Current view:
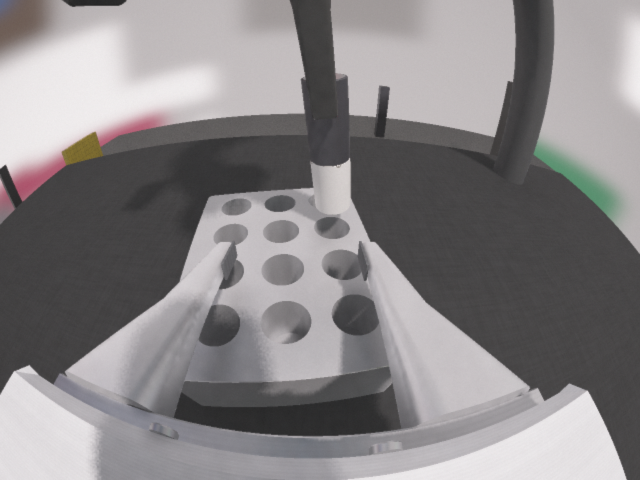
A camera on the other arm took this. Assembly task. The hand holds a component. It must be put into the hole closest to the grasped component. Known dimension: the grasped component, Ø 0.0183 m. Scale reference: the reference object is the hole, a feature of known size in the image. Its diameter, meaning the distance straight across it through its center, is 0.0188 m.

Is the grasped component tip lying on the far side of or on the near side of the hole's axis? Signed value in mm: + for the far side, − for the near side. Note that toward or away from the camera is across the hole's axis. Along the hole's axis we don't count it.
7.3
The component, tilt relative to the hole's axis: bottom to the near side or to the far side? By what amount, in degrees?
Far side, 7°
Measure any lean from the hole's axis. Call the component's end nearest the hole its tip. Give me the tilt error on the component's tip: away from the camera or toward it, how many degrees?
Away from the camera, 7°
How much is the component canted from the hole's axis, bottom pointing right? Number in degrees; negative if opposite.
5
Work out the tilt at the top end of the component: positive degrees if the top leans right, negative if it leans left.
-5°
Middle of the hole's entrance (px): (332, 227)
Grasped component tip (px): (332, 203)
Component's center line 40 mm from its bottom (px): (328, 132)
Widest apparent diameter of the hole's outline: 36 px
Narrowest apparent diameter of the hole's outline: 22 px
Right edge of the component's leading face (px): (350, 203)
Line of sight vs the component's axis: 51°
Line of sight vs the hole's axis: 52°
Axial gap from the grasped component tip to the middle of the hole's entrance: 10.0 mm
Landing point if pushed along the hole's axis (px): (331, 219)
